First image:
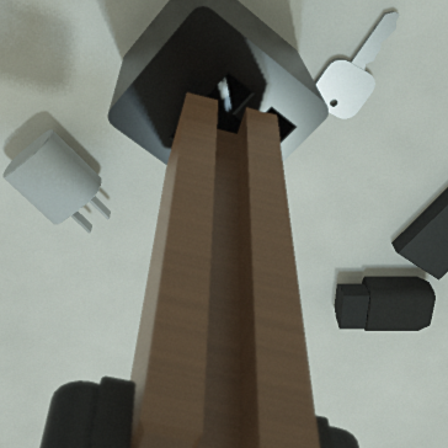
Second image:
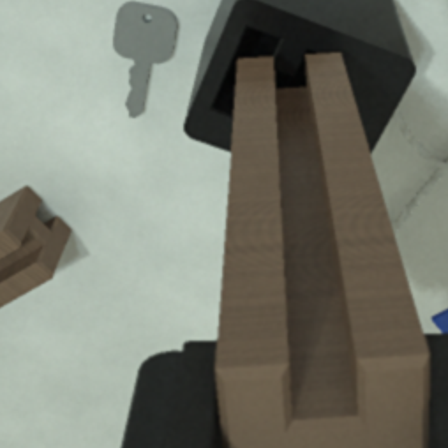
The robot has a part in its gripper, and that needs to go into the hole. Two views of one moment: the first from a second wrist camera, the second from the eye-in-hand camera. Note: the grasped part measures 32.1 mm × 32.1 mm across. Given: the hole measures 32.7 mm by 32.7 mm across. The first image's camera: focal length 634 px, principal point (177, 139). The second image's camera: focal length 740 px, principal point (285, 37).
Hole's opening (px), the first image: (232, 132)
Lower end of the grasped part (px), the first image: (219, 140)
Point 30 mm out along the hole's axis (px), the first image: (238, 170)
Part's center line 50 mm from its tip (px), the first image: (216, 227)
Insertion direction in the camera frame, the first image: [0.01, -0.43, 0.91]
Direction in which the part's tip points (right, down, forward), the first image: [0.08, -0.50, 0.86]
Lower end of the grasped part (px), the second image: (291, 101)
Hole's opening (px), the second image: (275, 86)
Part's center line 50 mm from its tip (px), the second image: (299, 182)
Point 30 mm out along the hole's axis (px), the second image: (273, 135)
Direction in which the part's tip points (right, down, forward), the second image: [-0.03, -0.33, 0.94]
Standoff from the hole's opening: 1.03 cm
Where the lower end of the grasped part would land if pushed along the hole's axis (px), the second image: (291, 85)
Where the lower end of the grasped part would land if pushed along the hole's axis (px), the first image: (218, 129)
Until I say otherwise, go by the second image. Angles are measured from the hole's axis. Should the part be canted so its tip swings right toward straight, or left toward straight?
Right
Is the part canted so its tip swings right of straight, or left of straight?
Left
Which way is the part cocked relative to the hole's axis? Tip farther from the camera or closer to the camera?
Farther
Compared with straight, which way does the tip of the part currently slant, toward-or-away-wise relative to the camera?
Away from the camera
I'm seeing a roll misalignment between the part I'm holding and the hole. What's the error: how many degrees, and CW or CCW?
25° CCW
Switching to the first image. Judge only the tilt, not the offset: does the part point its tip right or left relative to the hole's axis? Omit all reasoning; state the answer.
Right
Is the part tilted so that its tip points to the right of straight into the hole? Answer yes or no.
yes
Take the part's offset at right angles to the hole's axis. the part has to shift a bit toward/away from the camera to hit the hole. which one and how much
away, 2.2 mm
